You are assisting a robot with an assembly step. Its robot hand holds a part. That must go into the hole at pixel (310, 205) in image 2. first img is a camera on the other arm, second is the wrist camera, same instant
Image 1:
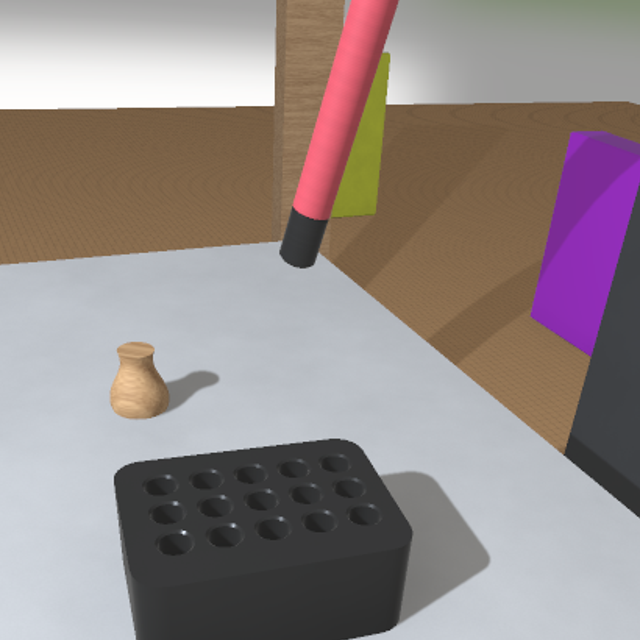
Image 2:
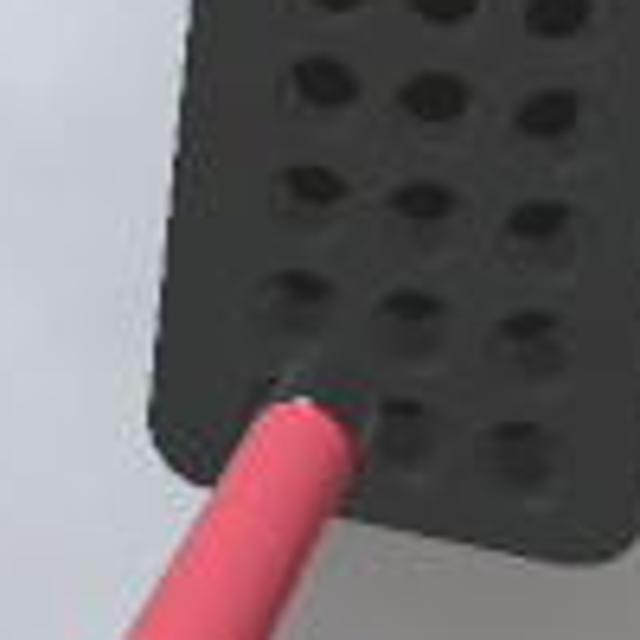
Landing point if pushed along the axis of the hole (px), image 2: [345, 251]
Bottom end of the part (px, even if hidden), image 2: [331, 393]

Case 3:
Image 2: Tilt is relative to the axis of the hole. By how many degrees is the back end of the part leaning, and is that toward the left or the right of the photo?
10°, toward the left.

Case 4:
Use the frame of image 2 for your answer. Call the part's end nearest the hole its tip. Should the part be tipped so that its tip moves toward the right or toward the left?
Its tip should move toward the left.

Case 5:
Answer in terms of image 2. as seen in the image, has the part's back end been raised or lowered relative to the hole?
it's been lowered.

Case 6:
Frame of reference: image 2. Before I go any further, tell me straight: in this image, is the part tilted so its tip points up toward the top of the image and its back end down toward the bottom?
Yes
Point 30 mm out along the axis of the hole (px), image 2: [302, 239]
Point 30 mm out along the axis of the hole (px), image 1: [275, 450]

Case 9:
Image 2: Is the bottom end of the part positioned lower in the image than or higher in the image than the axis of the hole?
Lower

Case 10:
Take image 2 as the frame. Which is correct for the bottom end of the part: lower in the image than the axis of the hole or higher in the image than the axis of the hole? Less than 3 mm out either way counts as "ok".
Lower
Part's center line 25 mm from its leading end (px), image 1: [323, 171]
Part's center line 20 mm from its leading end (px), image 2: [287, 473]
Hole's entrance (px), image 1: [273, 527]
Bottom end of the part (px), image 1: [296, 260]
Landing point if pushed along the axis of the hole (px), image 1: [286, 515]

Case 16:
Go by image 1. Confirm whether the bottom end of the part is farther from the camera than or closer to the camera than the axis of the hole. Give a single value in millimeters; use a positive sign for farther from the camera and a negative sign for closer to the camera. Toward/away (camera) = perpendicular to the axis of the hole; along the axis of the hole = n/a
7

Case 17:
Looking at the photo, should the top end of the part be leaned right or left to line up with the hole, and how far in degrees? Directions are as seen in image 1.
Left, 14°

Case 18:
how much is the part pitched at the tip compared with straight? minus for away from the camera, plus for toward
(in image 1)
-6°

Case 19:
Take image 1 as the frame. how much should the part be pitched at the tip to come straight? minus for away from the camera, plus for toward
+6°
